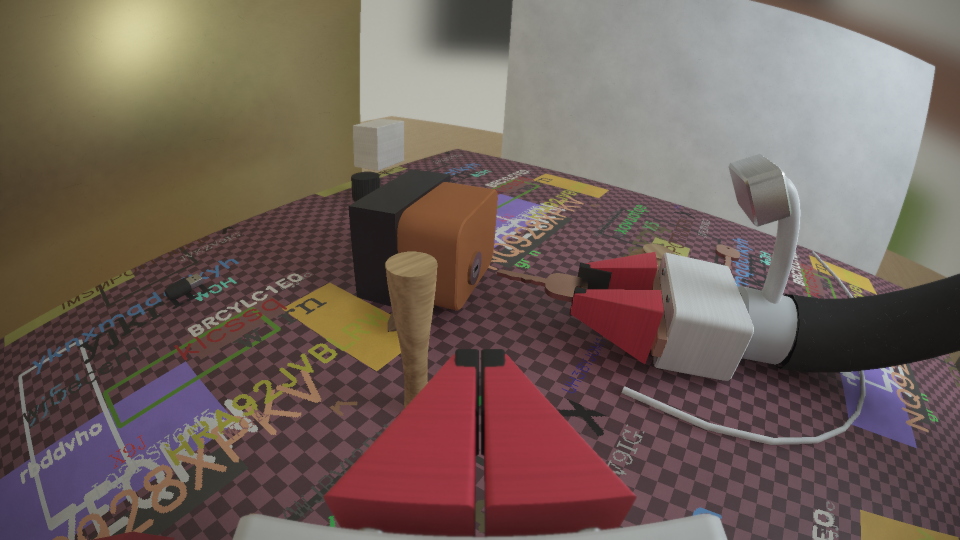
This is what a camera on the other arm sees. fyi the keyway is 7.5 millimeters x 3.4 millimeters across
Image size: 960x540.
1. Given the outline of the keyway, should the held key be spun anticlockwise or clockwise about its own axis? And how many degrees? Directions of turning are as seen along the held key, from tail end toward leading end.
Hard to tell from this view: probably between 31° clockwise and 13° anticlockwise. A closer look or another angle would help.
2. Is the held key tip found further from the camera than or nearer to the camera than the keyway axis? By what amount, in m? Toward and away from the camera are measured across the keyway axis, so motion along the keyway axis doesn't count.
Hard to tell from this view: somewhere between 0.006 m nearer and 0.005 m further. I'd look again from closer, or from another side.
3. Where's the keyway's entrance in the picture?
[476, 268]
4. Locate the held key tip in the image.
[497, 272]
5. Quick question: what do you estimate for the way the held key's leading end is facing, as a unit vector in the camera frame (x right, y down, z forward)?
[-0.95, -0.20, 0.23]
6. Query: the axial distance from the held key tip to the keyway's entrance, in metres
0.015 m
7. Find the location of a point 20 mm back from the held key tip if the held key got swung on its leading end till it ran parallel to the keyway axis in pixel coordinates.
[526, 279]
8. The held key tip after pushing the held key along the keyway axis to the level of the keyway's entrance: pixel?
[476, 268]
